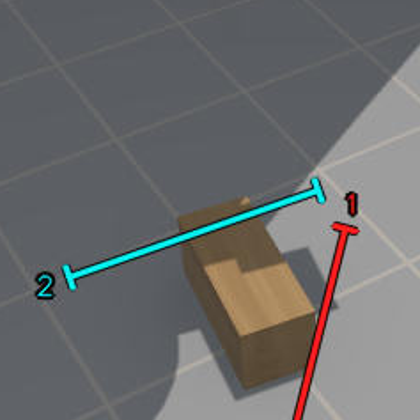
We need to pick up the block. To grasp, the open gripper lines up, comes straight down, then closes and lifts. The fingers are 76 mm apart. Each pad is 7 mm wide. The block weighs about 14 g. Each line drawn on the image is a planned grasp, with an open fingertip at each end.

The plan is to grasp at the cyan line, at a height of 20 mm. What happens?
It's held firmly, and lifts cleanly.
